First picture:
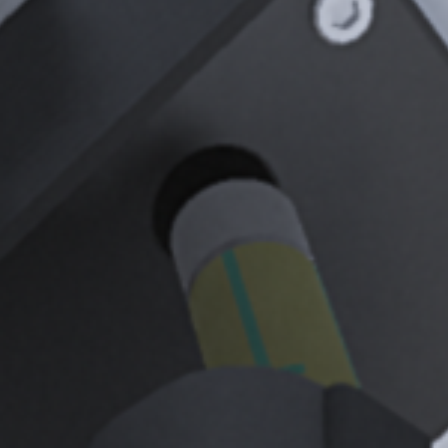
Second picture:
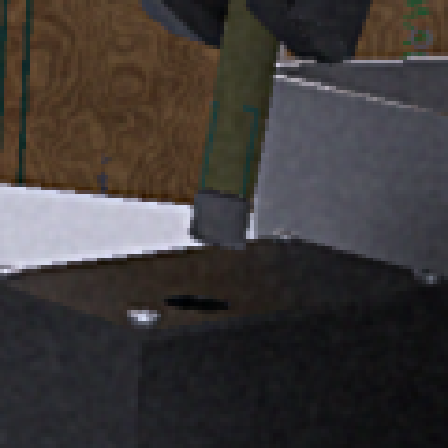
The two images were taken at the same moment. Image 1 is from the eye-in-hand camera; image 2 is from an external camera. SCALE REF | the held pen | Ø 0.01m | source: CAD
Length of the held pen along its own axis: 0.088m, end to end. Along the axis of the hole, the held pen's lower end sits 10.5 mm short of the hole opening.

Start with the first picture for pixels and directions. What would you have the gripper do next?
Swing the held pen's rear end 9 degrees right and 12 degrees toward the top of the picture, pivoting on its leading end. Move the held pen 2.4 mm right and 3.3 mm toward the bottom of the picture. Then push it straight in.
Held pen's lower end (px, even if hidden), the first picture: (232, 227)
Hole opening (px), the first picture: (216, 210)
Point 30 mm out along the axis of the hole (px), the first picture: (360, 369)
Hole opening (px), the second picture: (197, 302)
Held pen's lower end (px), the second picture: (216, 245)
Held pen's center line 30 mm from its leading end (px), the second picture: (246, 70)
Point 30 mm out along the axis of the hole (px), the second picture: (205, 126)
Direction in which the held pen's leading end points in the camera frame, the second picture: [-0.20, 0.95, -0.25]
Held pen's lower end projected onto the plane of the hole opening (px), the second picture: (213, 308)
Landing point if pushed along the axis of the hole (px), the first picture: (187, 177)
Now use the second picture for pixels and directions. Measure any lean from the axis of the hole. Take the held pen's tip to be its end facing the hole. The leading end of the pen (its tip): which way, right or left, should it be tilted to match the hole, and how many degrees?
Right, 7°
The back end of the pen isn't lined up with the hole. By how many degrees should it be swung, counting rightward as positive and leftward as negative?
-7°
